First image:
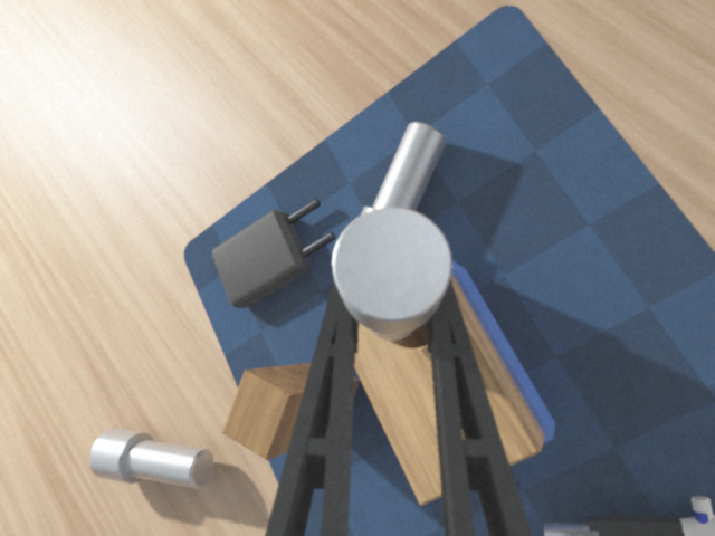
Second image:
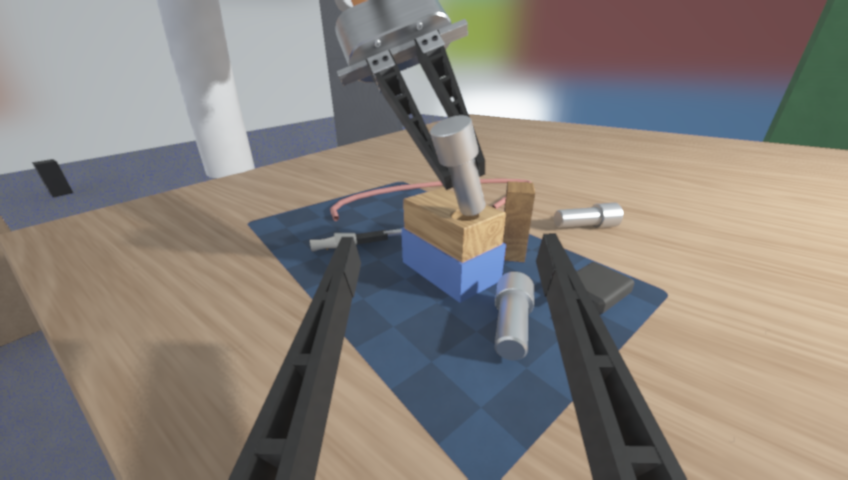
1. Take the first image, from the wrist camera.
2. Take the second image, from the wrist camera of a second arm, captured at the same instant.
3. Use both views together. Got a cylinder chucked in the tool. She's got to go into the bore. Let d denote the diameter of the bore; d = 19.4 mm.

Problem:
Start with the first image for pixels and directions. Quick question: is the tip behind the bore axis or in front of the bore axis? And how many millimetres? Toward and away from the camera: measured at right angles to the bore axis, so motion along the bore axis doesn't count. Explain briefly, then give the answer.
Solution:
The first image: tip at [391, 313], bore at [410, 319]
The second image: tip at [472, 208], bore at [464, 214]
Let g be the gap along the axis, d the offset away from the first image's camera, and s the offset downward in the first image
s ≈ -1.4 mm
In the first image it looks 6.5 mm out along the axis: 0.29 g + 0.96 d + 0.01 s = 6.5
In the second image it looks 4.6 mm out along the axis: 0.91 g + 0.08 d + 0.41 s = 4.6
Solving: g = 5.2 mm, d = 5.2 mm
Answer: 5.2 mm behind

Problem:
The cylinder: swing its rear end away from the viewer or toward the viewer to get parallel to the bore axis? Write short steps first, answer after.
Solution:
Tip at [391, 313]
50 mm back along its center line: [391, 276]
If it were straight, that would be at [324, 304]
The difference has a component of 59.1 px toward the viewer
At about 3.9 px/mm, that's 59.1 / 3.9 = 15.2 mm
Its rear end leans asin(15.2 / 50) = 18° that way, so its tip points away from the viewer
Answer: away
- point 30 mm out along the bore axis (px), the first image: [380, 316]
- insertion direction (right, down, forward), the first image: [0.38, 0.12, 0.92]
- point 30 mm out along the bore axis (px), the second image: [466, 174]
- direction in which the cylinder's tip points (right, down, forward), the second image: [0.30, 0.73, 0.61]
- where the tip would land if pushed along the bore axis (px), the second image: [472, 215]
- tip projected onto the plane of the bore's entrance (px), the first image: [396, 313]
